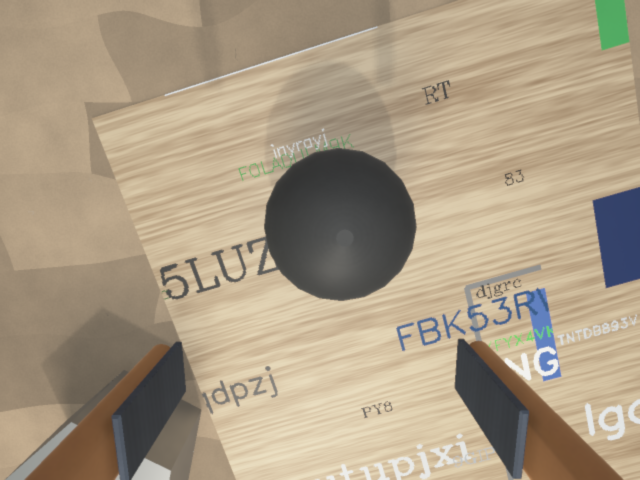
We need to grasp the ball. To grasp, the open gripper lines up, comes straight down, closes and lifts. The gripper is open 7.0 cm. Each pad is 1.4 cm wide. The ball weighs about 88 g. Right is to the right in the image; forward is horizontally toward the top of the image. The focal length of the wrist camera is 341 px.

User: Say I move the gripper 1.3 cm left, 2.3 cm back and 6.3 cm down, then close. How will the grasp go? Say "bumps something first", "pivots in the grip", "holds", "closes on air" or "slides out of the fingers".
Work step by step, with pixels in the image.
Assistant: Open fingertips: [212, 338] and [367, 336]
Their height above the table: 3.8 cm
Way in: clear.
Between the pads: nothing. They close 1.1 cm to the side of it.
Answer: closes on air

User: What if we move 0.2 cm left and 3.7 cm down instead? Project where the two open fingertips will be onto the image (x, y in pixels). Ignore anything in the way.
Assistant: [217, 311] and [410, 309]

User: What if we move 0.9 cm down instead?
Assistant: [196, 349] and [443, 346]
